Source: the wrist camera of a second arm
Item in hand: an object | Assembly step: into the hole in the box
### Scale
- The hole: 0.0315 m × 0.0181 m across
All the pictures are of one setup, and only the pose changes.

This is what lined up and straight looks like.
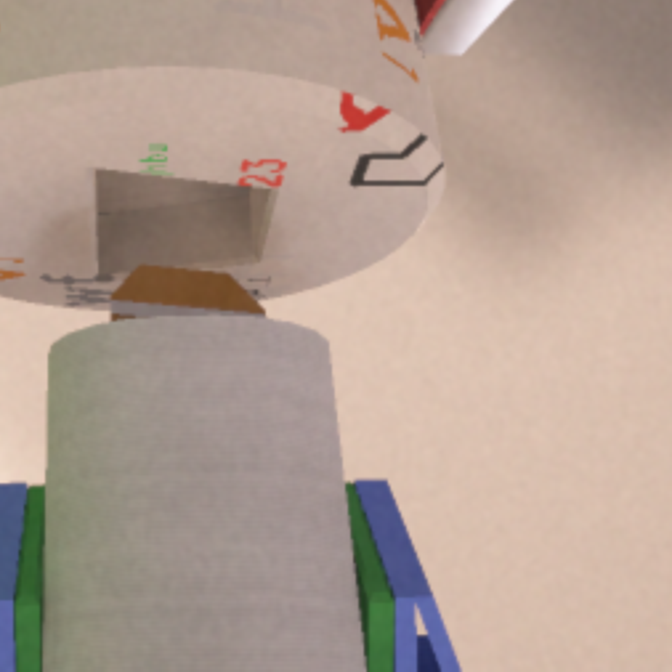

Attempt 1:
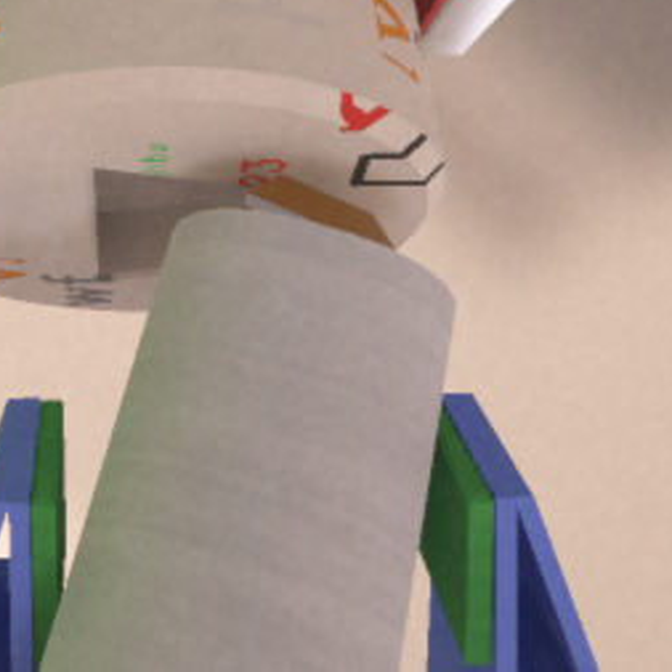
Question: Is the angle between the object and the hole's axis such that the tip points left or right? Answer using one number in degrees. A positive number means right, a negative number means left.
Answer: 18

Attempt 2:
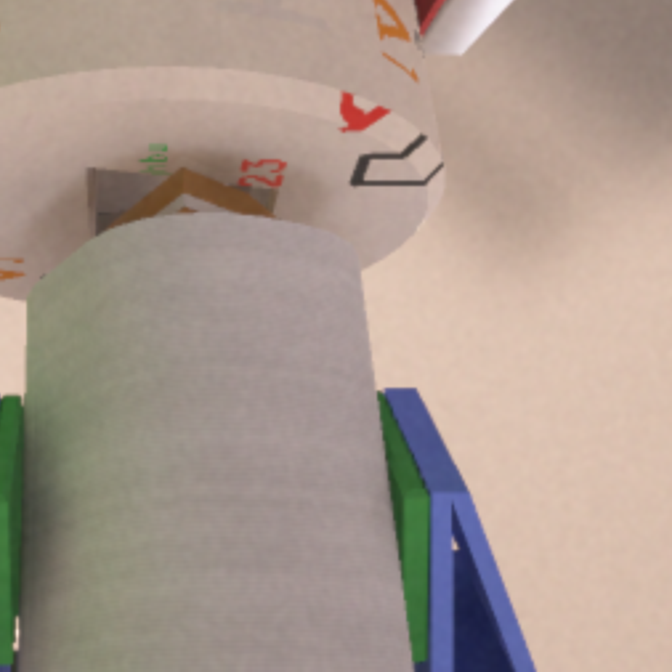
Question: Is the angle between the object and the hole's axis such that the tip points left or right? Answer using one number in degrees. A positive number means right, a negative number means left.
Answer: 0

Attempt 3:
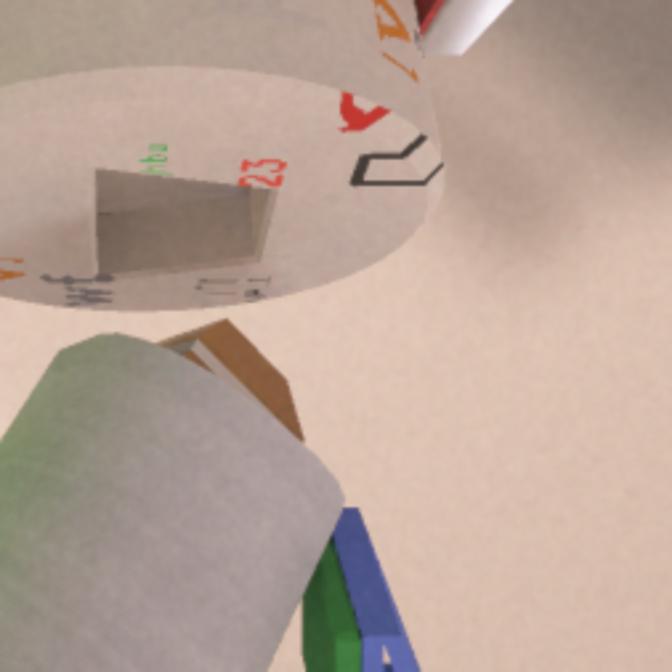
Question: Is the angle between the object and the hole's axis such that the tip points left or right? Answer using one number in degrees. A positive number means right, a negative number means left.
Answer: 32

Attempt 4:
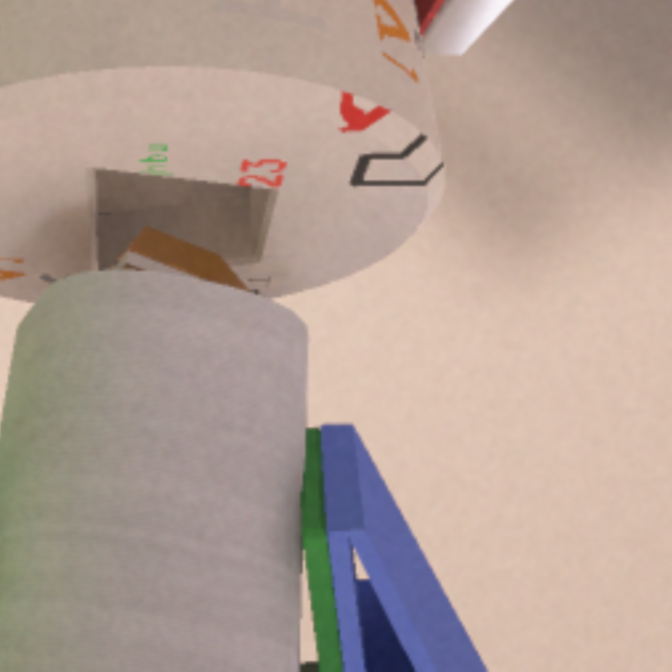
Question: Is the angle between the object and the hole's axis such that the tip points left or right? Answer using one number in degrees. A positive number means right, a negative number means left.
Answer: 8

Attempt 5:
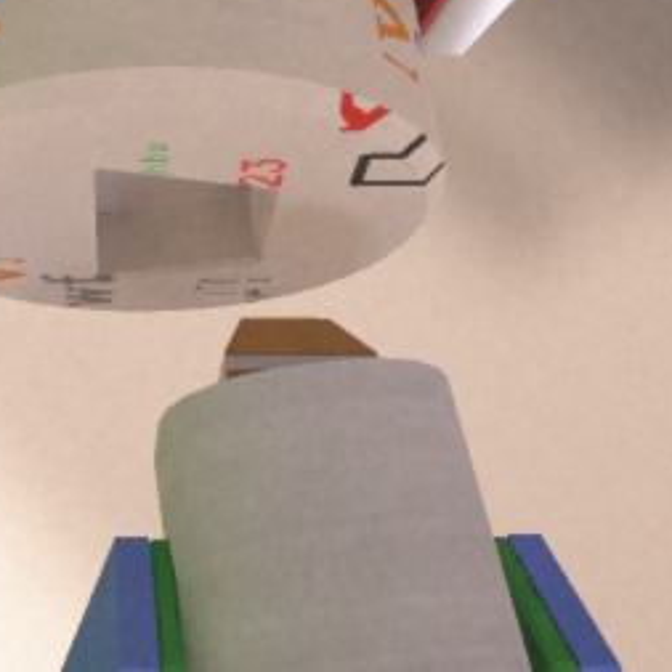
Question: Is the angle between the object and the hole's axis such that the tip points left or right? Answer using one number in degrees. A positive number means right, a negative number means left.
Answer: -6

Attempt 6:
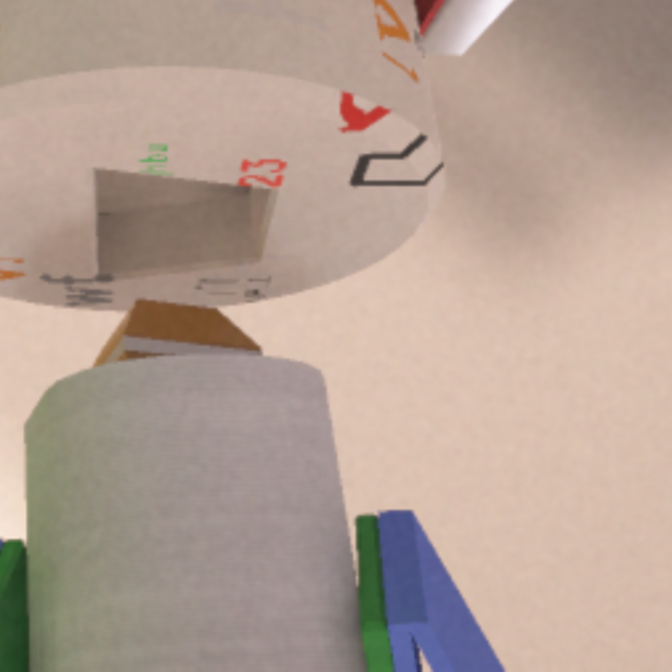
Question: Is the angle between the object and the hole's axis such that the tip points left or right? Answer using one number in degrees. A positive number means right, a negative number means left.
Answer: -3
